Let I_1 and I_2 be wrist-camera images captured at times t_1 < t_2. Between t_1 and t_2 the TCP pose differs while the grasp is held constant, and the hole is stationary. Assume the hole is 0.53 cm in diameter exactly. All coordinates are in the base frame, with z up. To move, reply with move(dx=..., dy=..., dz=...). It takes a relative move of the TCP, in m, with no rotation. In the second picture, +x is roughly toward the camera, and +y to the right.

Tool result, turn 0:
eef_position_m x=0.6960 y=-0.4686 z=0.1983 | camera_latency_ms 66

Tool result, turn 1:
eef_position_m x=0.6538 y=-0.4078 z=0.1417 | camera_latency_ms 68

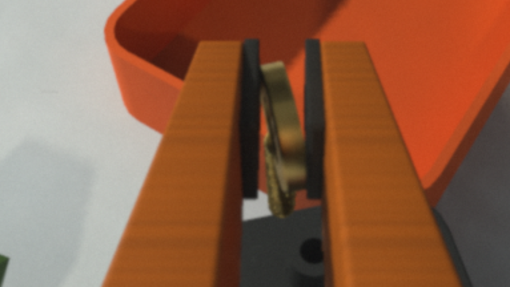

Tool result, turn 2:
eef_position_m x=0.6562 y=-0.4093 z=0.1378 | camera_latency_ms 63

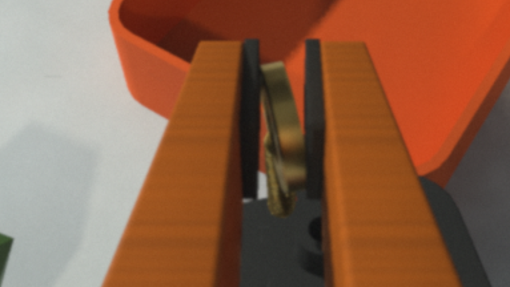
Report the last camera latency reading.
63 ms
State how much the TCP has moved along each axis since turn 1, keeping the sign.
x=0.0024 y=-0.0015 z=-0.0039
